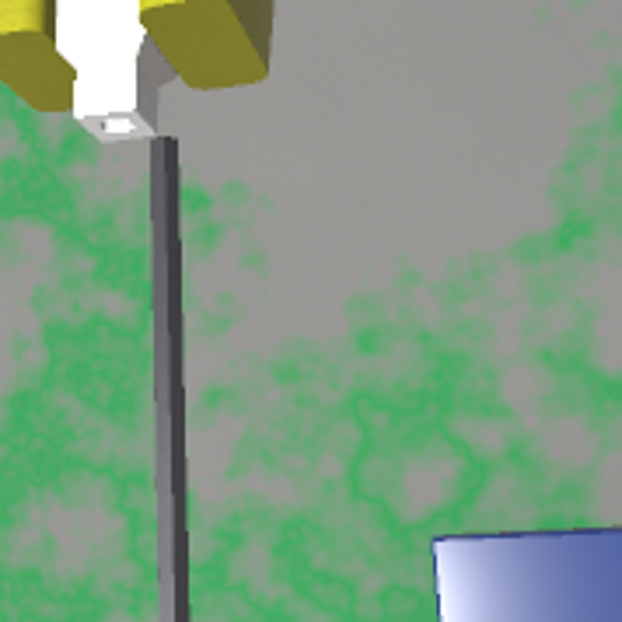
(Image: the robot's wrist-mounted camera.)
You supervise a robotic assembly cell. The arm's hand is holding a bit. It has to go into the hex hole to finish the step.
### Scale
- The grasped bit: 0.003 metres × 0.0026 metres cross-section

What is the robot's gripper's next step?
Swing the bit's back end 2 degrees to the left, pivoting on its tip. Twist it 21 degrees anticlockwise, as seen from its back end. Move the bit 4 mm to the left and 3 mm further from the camera. Then guide it straight in.
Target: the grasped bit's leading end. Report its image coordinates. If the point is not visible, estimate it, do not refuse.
[163, 141]
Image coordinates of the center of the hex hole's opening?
[116, 126]
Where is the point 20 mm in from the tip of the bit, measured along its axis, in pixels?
[168, 351]
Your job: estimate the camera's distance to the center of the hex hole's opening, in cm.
10.6 cm
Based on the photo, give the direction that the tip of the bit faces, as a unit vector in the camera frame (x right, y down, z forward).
[-0.01, -0.99, 0.16]
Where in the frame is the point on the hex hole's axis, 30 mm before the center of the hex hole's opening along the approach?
[109, 437]
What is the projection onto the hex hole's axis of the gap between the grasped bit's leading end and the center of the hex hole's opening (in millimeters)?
2
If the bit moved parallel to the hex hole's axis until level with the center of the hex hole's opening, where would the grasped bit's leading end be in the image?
[164, 116]
